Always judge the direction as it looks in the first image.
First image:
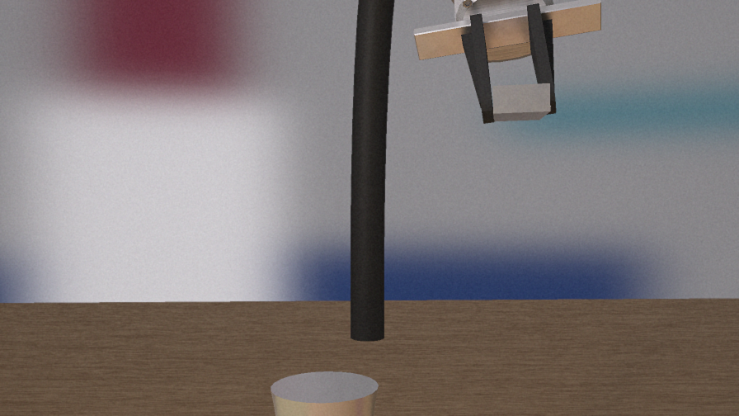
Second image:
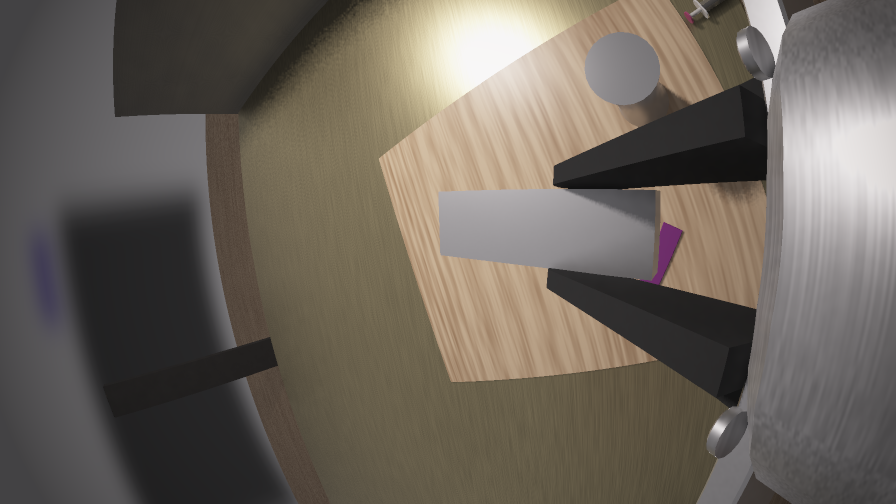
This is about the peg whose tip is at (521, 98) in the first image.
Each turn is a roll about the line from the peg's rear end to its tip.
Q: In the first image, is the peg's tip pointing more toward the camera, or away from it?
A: toward
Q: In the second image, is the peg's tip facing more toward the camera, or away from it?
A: away
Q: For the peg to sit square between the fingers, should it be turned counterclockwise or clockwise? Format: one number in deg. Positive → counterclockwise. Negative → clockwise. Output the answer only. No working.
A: 6
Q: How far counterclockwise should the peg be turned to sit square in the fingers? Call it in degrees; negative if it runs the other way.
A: 6
